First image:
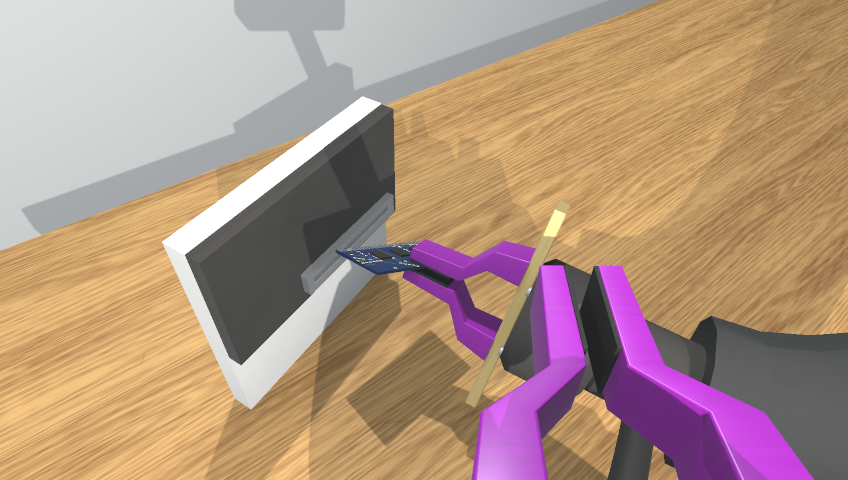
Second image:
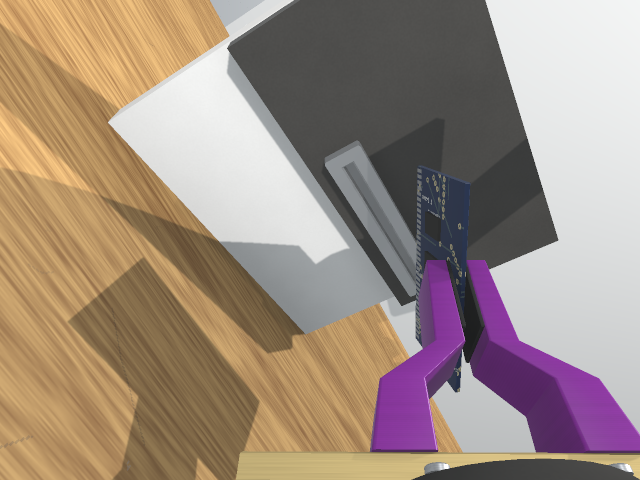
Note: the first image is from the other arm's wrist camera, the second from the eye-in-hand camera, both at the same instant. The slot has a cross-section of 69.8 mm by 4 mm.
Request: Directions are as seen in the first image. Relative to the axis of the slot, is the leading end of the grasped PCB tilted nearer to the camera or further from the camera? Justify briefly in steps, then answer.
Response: If it were straight, the grasped PCB would be seen about 66° from end-on
It's seen about 45° from end-on
Its back end leans 66 - 45 = 21° nearer to the camera, so its leading end points further from the camera
Final answer: further
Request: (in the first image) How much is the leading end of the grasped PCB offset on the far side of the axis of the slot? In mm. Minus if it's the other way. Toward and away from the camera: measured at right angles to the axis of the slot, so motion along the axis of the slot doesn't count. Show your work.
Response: The first image: leading end at (385, 245), slot at (354, 241)
The second image: leading end at (418, 256), slot at (388, 230)
Let g be the gap along the axis, d the offset away from the first image's camera, and s the offset downward in the first image
s ≈ -5.5 mm
In the first image it looks 16.2 mm out along the axis: 0.89 g + 0.46 d = 16.2
In the second image it looks 8.1 mm across the axis (right is positive): -0.64 d - 0.76 s = 8.1
Solving: g = 21.4 mm, d = -6.1 mm
Final answer: -6.1
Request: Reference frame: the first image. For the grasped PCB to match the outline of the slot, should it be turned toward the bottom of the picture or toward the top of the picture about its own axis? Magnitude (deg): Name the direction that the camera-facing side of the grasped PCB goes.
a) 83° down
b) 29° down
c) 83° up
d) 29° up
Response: b
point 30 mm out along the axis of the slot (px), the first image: (397, 262)
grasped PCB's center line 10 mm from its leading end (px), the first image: (397, 251)
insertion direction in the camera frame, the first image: [-0.85, -0.39, 0.35]
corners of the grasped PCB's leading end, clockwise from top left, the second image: (417, 169), (421, 169), (419, 334), (415, 334)
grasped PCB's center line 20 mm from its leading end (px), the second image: (441, 277)
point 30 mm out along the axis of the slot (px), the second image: (401, 280)
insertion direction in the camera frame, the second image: [-0.05, -0.59, 0.80]
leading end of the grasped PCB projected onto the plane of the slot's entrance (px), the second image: (406, 223)
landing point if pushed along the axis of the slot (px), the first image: (354, 230)
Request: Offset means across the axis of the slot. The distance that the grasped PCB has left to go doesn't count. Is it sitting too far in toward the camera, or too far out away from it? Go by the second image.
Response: Too far in toward the camera
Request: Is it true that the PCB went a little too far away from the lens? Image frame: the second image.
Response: No
